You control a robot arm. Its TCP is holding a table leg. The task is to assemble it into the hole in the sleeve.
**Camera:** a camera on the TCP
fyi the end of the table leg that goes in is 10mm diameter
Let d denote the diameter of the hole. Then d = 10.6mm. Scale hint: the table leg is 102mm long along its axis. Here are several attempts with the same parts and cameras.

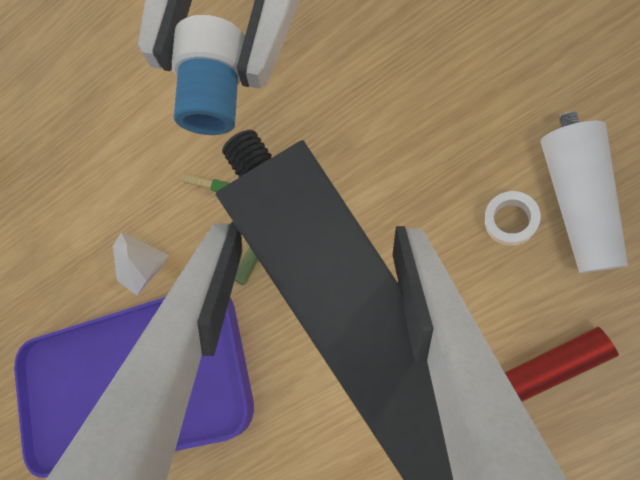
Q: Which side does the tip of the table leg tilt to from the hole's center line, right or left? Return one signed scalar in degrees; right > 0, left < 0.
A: -34
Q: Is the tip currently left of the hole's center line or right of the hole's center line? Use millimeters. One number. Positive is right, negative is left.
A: 8.4
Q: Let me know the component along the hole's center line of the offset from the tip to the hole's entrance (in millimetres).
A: 4.4

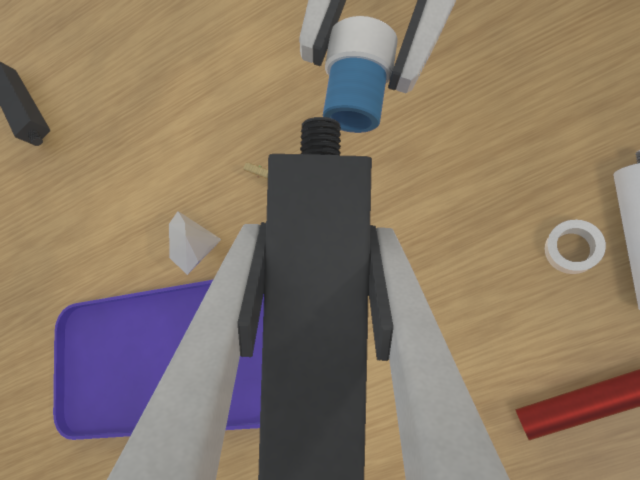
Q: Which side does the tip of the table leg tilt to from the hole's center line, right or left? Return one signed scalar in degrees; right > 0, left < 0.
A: -7
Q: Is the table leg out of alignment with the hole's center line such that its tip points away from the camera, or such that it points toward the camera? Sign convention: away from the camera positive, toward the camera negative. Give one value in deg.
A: 0
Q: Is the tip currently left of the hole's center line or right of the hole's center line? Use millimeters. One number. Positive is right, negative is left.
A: -7.2
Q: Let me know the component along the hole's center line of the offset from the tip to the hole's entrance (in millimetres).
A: 3.9

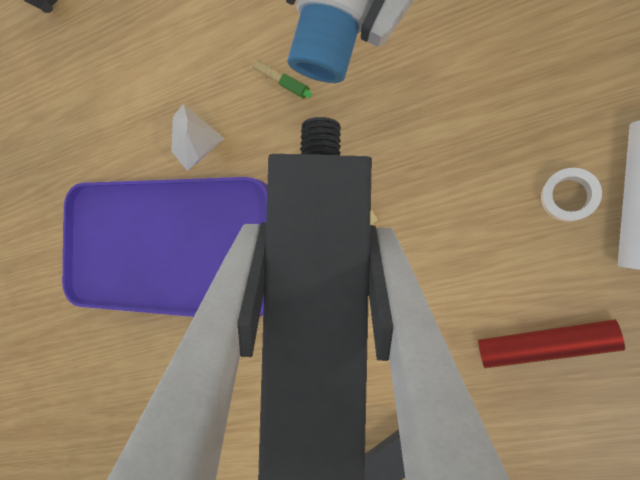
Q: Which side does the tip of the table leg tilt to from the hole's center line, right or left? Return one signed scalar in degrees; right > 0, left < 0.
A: -13
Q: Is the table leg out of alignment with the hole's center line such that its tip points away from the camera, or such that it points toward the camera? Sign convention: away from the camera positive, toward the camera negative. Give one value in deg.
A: 15
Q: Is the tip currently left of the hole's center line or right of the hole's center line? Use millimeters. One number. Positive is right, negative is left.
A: 4.8
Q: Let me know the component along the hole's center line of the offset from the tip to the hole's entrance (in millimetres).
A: 12.1

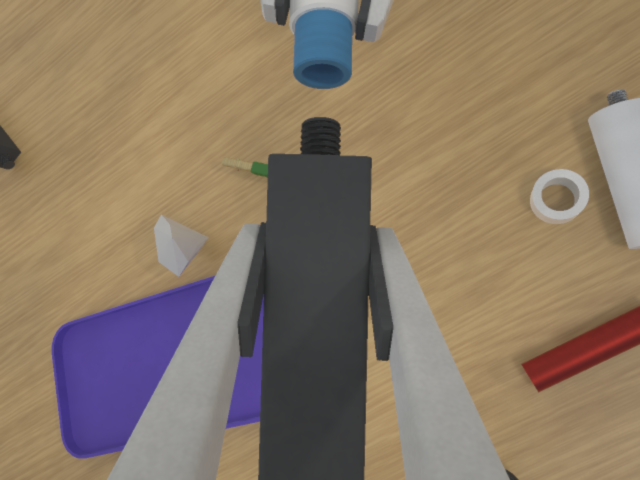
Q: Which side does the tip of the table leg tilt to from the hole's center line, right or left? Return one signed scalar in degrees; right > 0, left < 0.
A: 0
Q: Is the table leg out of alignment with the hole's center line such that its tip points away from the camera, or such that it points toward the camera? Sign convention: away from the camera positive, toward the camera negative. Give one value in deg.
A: 0
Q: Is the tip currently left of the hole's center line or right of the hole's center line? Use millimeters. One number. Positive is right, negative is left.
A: 0.0
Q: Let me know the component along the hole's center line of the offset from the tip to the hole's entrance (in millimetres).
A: 13.3

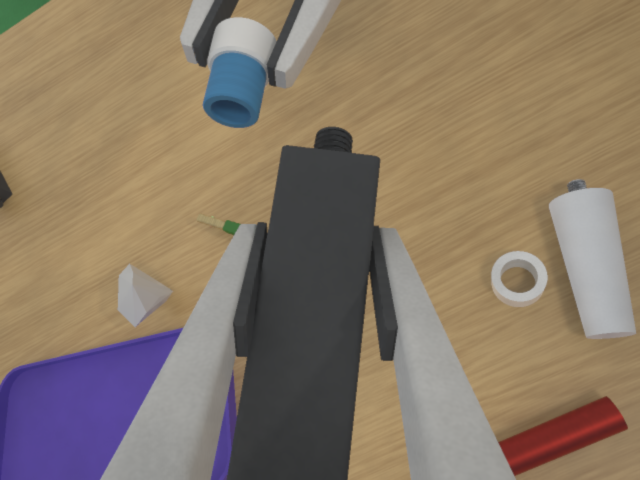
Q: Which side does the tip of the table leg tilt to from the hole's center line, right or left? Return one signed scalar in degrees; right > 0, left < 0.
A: 1
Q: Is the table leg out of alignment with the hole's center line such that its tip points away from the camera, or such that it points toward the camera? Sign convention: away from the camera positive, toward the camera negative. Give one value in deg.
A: 4
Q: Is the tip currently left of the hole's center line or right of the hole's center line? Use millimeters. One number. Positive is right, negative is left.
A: 27.4
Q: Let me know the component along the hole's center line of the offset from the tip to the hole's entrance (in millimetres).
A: 3.5

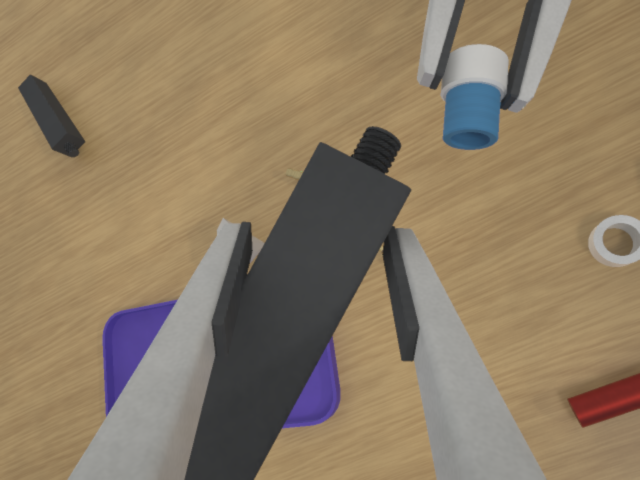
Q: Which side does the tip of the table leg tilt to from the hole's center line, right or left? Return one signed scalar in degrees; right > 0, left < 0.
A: 21
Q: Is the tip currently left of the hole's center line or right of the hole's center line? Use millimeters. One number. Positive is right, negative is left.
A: -21.7
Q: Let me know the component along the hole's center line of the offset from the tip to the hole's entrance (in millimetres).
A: 8.6

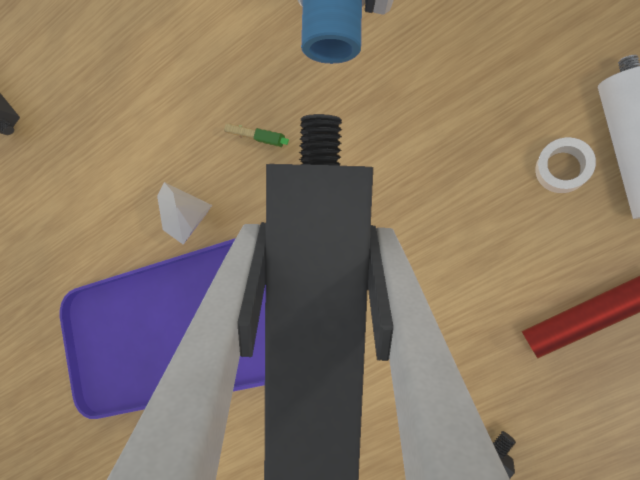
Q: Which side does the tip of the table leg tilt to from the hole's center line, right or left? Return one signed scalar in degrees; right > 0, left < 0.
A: 0
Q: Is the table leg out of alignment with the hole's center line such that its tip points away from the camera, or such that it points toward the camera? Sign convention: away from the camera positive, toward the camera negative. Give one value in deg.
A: -9
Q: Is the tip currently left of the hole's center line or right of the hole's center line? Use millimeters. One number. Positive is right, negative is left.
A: -1.9
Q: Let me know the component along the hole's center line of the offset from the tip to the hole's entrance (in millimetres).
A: 18.9
